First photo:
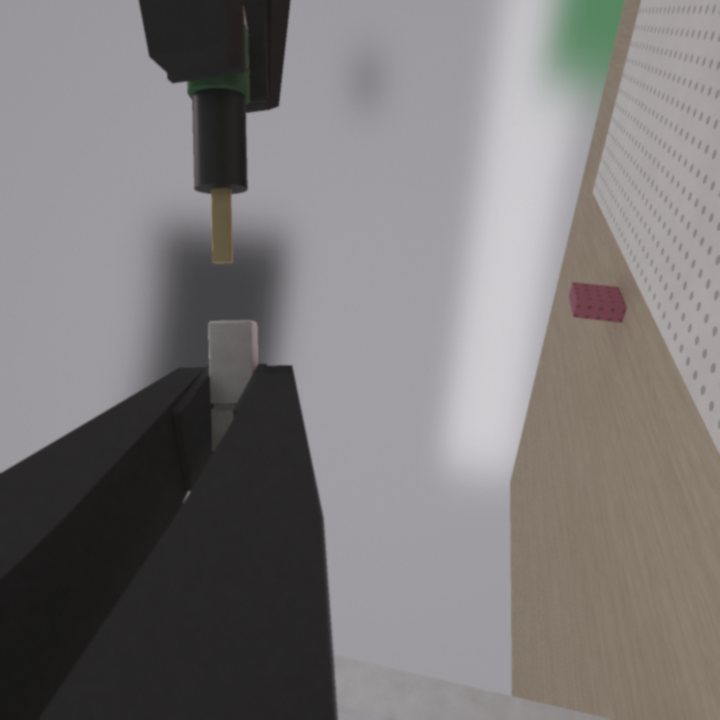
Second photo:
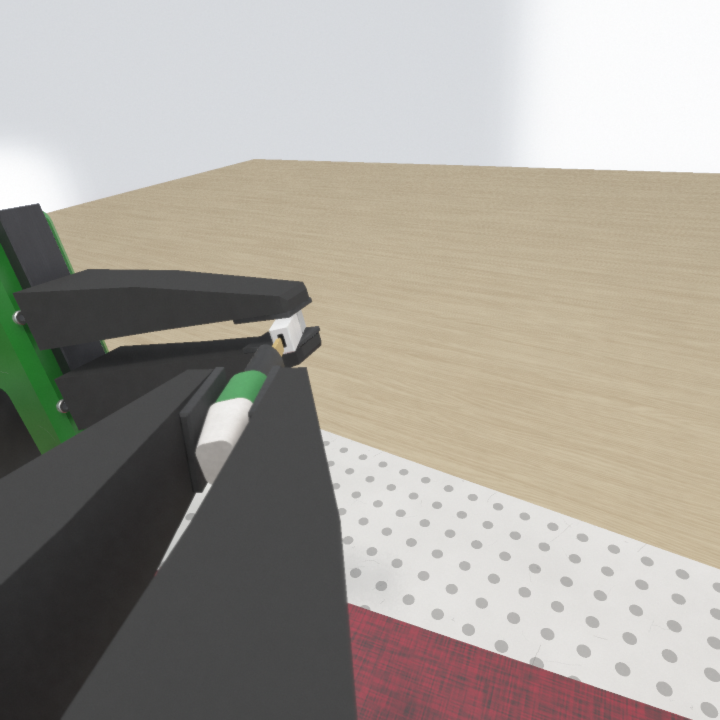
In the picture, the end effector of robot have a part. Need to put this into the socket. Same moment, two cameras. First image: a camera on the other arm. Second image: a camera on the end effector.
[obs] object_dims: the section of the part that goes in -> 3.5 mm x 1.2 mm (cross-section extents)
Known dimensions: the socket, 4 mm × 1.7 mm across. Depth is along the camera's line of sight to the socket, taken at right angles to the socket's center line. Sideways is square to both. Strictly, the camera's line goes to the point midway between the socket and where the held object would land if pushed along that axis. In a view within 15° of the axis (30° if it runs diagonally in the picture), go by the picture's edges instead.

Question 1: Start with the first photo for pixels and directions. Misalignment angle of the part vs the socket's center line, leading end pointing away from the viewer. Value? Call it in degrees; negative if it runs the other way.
-0.4
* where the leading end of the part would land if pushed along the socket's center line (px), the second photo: (287, 331)
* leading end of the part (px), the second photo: (280, 344)
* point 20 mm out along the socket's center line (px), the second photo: (267, 368)

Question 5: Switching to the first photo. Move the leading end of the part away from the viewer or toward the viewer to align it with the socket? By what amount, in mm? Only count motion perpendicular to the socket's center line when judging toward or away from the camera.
2.7 mm toward

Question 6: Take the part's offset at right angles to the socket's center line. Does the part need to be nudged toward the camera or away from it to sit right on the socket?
Toward it
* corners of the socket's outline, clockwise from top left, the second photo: (276, 334), (282, 333), (287, 347), (281, 348)
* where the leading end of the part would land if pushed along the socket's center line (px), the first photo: (224, 322)

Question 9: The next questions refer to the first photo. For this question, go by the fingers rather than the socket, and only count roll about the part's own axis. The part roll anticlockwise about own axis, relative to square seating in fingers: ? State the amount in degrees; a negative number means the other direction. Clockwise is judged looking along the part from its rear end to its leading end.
11.4
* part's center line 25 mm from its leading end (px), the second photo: (259, 385)
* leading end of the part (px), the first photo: (222, 262)
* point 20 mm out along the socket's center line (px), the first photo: (230, 209)
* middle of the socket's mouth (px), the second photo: (282, 340)
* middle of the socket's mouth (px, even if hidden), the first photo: (233, 321)
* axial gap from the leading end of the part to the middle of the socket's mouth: 11.0 mm
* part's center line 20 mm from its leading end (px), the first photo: (220, 153)
